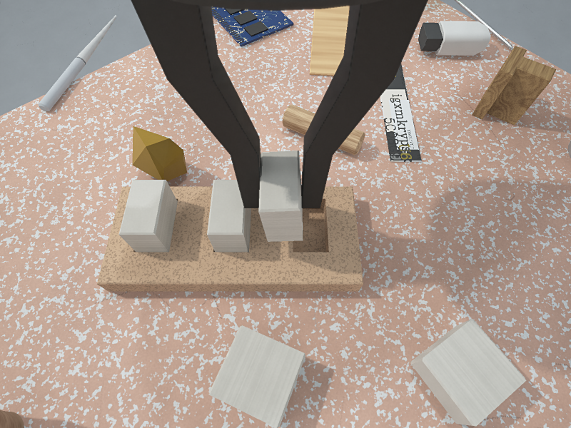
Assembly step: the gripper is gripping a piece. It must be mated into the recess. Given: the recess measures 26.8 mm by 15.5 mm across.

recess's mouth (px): (309, 224)
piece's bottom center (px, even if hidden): (285, 214)
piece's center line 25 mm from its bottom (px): (280, 181)
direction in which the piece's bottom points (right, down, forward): [0.08, 0.46, 0.88]
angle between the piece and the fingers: 10.7°
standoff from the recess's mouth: 0.0098 m
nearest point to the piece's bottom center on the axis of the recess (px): (311, 214)
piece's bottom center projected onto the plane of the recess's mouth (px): (285, 224)
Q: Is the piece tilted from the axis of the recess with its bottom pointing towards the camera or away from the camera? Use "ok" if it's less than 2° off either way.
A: ok
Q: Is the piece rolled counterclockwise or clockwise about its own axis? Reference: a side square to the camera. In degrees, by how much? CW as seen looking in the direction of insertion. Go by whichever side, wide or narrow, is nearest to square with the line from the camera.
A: clockwise, 8.2°
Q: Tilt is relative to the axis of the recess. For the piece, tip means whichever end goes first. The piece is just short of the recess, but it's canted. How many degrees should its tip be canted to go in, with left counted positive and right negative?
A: +4.3°
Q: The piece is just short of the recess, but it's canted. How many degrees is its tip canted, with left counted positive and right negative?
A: -4.3°
